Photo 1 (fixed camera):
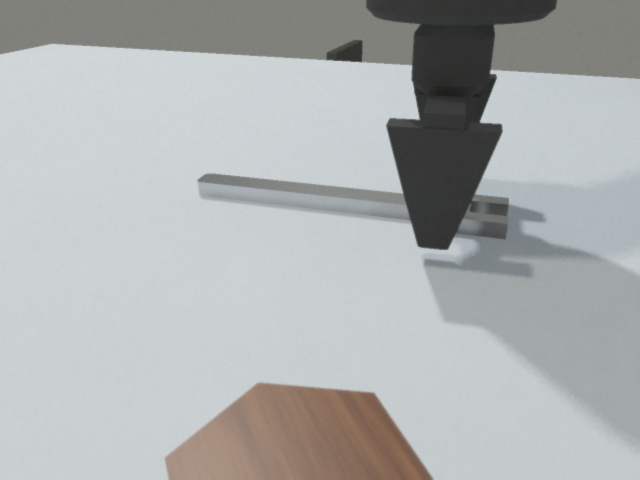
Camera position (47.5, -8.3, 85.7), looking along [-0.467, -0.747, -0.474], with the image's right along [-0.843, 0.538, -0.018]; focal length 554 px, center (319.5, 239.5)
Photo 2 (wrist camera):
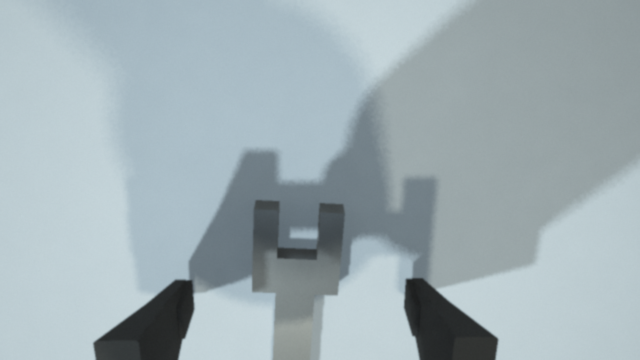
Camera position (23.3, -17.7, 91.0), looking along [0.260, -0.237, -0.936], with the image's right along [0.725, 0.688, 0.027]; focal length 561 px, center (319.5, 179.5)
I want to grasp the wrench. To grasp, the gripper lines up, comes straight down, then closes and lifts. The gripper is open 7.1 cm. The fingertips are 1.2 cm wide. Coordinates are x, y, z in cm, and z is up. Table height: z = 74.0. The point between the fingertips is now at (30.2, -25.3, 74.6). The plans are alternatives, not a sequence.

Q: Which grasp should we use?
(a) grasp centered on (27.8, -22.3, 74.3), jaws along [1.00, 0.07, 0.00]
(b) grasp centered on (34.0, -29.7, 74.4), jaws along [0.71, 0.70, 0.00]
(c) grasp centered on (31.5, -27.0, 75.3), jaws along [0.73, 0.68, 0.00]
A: (b)

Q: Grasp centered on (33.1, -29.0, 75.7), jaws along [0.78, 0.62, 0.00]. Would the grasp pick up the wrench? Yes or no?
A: No

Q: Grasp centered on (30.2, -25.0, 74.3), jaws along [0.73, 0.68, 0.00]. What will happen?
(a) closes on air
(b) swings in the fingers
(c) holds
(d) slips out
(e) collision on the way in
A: c

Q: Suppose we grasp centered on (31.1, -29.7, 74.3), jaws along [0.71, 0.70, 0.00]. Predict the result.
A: It's held firmly, and lifts cleanly.

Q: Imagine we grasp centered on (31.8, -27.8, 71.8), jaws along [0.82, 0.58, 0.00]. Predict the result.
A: A finger hits the table on the way in.
